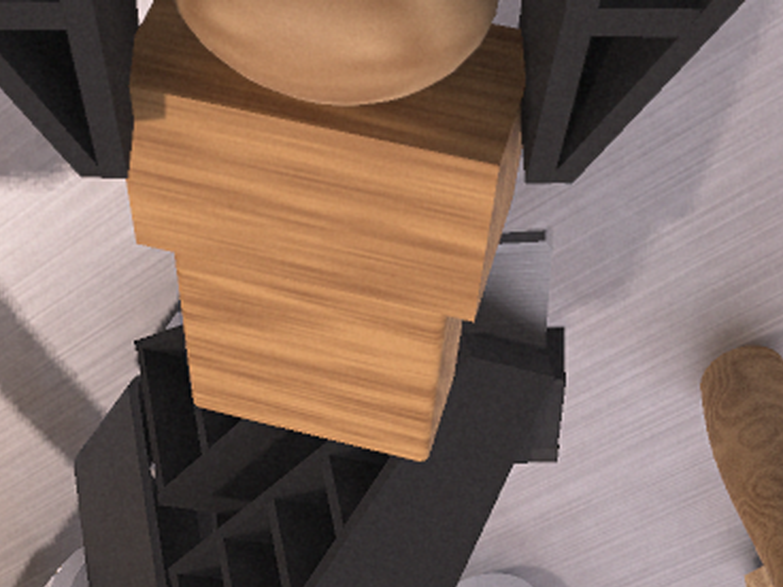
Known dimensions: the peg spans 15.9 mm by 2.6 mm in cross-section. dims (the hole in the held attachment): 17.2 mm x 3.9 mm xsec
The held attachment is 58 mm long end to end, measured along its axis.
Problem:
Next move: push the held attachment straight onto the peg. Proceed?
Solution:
Not yet. Swing the held attachment's tail end 12° to the left and 18° nearer to the camera, pivoting on its leading end. Turn it 15° anticlockwise, as seen from its tail end. Shift the held attachment 20.1 mm to the right and 13.5 mm further from the camera. Then push it straight on.
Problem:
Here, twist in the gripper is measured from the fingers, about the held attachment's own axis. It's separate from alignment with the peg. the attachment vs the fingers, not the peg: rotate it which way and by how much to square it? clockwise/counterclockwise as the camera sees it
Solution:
counterclockwise, 16°
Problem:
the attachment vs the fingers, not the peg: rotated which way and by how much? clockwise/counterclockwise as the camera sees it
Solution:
clockwise, 16°
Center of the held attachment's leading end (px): [324, 388]
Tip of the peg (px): [479, 239]
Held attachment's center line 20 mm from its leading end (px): [326, 257]
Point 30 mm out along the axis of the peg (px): [470, 95]
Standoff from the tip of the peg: 3.0 mm
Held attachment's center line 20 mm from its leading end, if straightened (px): [294, 322]
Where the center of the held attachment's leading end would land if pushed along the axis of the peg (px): [328, 397]
